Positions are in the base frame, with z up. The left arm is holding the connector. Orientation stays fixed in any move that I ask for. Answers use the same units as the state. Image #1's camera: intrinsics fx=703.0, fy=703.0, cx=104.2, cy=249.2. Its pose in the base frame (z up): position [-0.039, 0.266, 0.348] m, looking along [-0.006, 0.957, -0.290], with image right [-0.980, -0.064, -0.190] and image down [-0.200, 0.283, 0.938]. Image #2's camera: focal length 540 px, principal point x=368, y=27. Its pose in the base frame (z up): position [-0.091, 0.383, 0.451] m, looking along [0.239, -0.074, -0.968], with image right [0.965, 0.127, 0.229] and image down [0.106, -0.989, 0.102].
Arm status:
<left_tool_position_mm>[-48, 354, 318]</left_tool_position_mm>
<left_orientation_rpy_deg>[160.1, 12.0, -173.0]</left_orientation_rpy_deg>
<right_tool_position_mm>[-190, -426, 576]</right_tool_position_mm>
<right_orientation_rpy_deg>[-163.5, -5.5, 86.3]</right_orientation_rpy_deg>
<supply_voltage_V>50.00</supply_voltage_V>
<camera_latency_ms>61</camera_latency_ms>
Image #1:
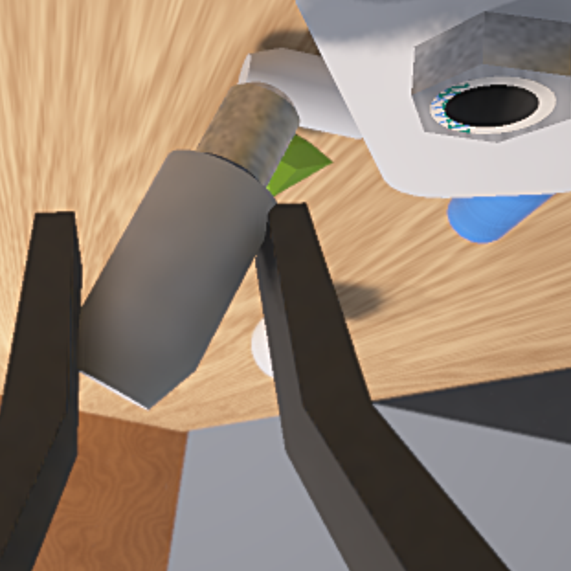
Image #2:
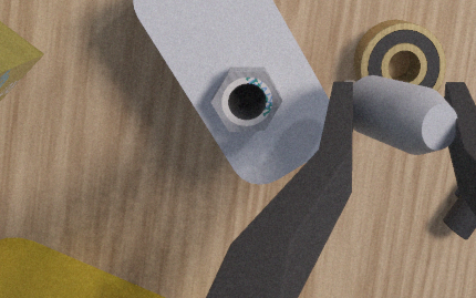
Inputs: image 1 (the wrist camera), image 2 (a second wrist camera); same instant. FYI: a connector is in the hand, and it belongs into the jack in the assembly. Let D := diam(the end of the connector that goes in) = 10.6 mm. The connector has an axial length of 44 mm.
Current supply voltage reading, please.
50.00 V

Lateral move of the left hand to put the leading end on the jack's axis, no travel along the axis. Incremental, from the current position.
[-28, -4, 0]
